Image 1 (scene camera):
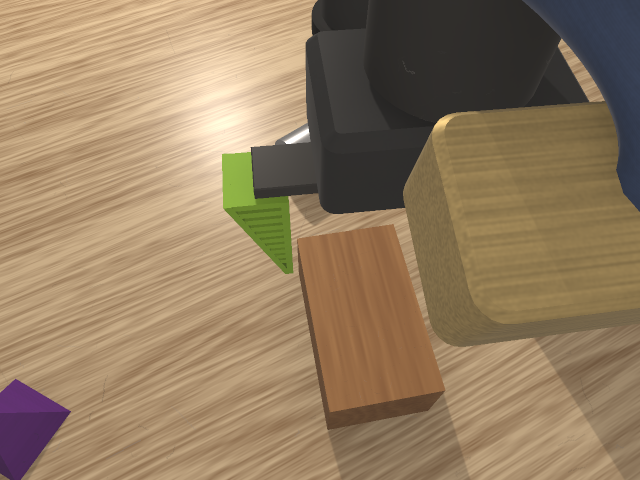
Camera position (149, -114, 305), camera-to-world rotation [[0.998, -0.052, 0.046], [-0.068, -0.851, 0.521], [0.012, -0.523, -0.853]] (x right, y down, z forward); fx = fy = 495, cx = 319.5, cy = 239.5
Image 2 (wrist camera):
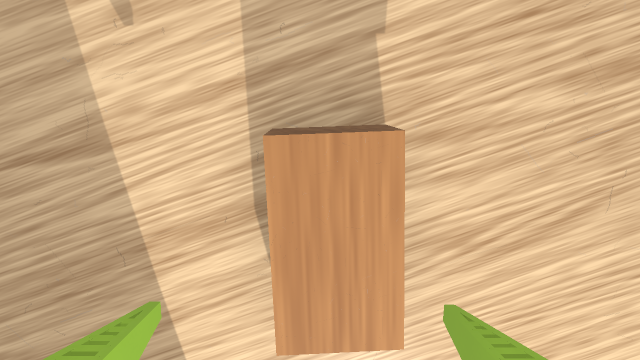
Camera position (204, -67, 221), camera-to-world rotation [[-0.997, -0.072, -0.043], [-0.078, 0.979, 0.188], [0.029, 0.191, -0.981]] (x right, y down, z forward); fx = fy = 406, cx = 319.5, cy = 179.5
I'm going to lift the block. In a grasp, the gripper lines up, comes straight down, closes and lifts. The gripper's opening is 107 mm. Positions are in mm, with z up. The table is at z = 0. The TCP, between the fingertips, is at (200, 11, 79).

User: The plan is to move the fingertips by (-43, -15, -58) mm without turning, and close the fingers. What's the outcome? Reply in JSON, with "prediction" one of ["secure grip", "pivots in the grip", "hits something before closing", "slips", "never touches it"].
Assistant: {"prediction": "hits something before closing"}
